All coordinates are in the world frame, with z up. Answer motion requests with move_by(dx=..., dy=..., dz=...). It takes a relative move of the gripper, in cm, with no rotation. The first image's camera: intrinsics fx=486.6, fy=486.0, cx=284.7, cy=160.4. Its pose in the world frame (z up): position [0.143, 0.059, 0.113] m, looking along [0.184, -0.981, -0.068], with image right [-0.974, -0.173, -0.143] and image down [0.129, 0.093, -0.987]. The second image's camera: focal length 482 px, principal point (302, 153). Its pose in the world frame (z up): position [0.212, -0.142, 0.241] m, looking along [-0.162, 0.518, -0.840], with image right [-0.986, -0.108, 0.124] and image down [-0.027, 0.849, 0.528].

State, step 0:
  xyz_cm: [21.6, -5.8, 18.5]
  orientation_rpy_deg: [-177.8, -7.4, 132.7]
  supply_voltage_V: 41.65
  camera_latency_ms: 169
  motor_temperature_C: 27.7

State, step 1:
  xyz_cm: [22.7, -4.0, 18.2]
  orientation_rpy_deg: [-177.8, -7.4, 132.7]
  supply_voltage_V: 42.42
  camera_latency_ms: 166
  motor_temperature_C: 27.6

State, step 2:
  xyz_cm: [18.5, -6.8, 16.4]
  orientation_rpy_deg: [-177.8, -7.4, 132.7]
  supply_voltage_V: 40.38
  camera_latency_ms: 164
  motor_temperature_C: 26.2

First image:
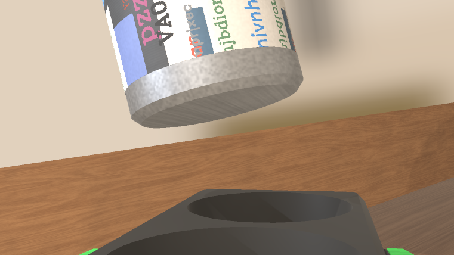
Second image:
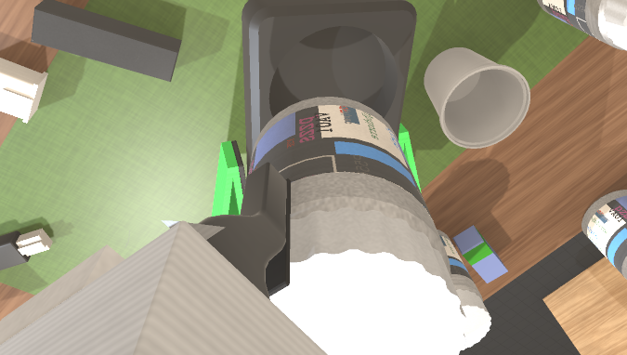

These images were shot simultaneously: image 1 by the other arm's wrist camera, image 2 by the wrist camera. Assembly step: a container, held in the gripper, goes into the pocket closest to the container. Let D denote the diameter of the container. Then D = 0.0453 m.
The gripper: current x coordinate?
18.5 cm

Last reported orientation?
[-177.8, -7.4, 132.7]

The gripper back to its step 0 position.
move_by(dx=3.1, dy=1.0, dz=2.1)

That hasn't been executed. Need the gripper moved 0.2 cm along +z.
move_by(dx=0.0, dy=0.0, dz=0.2)
